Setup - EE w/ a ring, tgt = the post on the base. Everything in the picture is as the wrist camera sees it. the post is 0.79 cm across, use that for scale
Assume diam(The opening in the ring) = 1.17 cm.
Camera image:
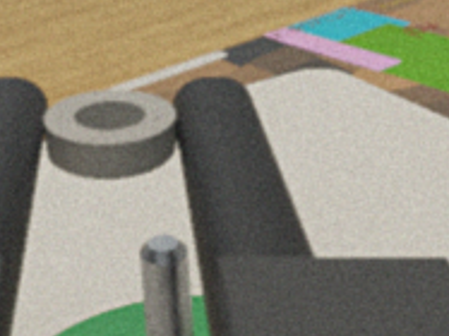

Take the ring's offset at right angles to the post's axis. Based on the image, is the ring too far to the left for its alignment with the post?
Yes
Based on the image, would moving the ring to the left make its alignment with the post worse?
Yes
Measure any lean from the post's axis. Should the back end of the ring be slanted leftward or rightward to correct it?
It should be slanted leftward.
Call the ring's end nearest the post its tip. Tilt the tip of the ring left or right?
Right
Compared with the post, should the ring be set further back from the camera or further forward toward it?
Further forward
